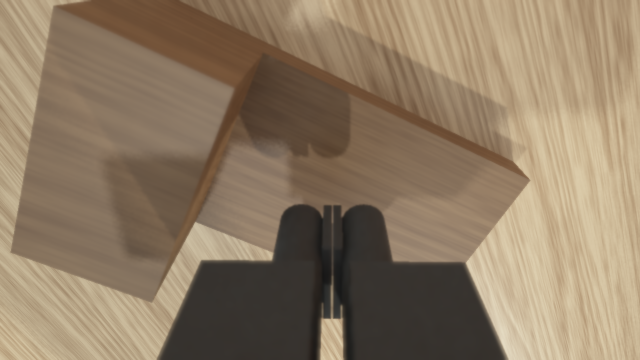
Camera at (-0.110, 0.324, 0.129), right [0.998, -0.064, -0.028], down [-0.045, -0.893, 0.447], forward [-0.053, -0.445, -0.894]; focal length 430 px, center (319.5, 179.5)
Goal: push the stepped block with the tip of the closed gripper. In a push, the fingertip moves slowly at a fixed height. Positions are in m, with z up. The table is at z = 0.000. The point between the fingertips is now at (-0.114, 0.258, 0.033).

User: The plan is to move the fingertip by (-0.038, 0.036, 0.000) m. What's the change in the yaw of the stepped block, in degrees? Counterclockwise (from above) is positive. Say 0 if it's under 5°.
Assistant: 0
